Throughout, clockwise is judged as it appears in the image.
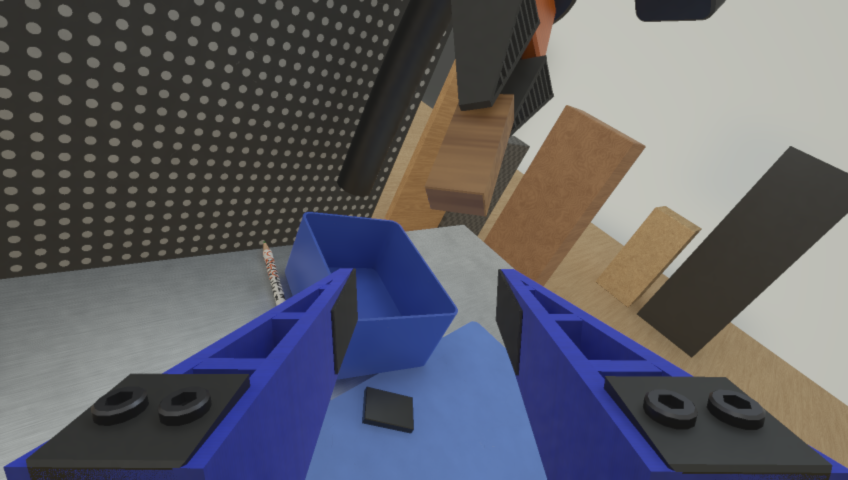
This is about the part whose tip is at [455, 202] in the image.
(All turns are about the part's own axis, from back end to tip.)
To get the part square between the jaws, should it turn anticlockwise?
yes
